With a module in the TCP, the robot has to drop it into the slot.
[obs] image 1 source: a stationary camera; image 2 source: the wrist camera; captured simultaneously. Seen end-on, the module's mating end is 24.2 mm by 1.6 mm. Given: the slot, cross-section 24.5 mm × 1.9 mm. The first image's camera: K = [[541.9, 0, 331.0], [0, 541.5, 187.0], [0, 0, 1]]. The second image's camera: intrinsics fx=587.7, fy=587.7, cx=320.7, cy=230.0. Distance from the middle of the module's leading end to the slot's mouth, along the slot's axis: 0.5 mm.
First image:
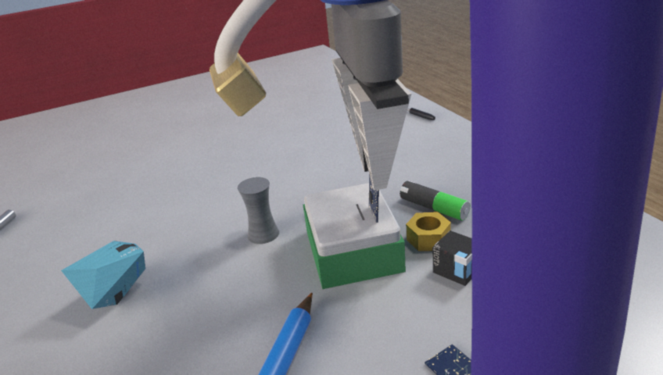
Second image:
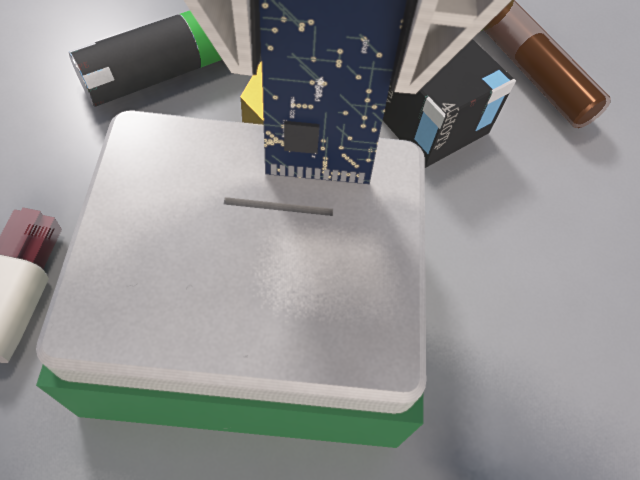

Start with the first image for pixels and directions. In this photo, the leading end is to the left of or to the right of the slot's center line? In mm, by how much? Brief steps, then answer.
Leading end at (373, 214), slot at (360, 211)
Gap along the axis ≈ 0.5 mm
Pushed straight in, it lands at (373, 215)
Its miss has a component of 12.8 px right
Scale that way ≈ 1.26 px/mm
Offset = 12.8 / 1.26 = 10.2 mm
Final answer: right, 10.2 mm
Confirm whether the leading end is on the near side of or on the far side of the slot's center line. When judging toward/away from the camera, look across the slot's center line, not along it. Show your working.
The first image: leading end at (373, 214), slot at (360, 211)
The second image: leading end at (317, 177), slot at (278, 206)
Let g be the gap along the axis, d the offset away from the first image's camera, and s the offset to the right in the first image
s ≈ 10.2 mm
In the first image it looks -3.1 mm out along the axis: 0.83 g + 0.55 d - 0.01 s = -3.1
In the second image it looks 8.9 mm across the axis (right is positive): -0.95 d + 0.3 s = 8.9
Solving: g = 0.5 mm, d = -6.1 mm
Final answer: near side
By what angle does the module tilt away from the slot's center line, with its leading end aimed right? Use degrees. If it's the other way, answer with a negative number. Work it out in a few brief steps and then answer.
Leading end at (373, 214)
20 mm back along its center line: (373, 192)
If it were straight, that would be at (371, 193)
The difference has a component of 2.1 px right
At about 1.3 px/mm, that's 2.1 / 1.3 = 1.6 mm
Its tail end leans asin(1.6 / 20) = 5° that way, so its leading end points left
Final answer: -5
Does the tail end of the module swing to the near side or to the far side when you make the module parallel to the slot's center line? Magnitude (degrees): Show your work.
Leading end at (373, 214)
20 mm back along its center line: (373, 192)
If it were straight, that would be at (371, 193)
The difference has a component of 0.5 px to the far side
At about 0.68 px/mm, that's 0.5 / 0.68 = 0.7 mm
Its tail end leans asin(0.7 / 20) = 2° that way, so its leading end points to the near side
Final answer: near side, 2 deg
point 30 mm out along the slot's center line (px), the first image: (357, 179)
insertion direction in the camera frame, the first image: [0.10, 0.85, 0.51]
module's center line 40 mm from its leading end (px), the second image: (329, 31)
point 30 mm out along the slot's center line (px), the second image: (280, 119)
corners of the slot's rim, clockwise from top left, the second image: (224, 197), (333, 208), (332, 216), (223, 204)
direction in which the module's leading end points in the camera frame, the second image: [-0.06, 0.56, 0.82]
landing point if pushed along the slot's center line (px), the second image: (317, 178)
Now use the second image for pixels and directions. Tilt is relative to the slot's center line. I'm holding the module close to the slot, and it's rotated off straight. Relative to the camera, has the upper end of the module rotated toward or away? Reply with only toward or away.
away
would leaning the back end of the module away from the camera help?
no
